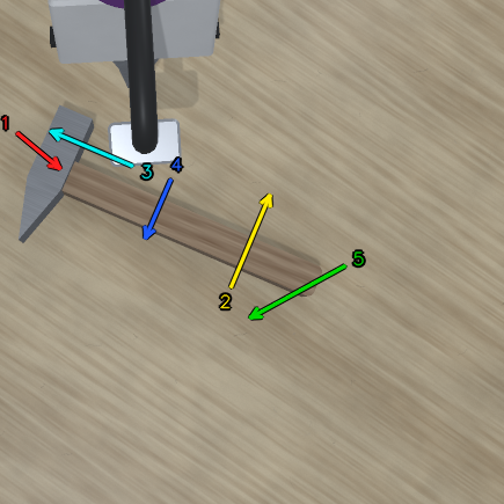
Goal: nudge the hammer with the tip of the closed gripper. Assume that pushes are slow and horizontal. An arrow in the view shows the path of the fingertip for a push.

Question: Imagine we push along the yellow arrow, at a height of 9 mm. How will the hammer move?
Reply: It slides, and turns counterclockwise by about 25° (seen from above).
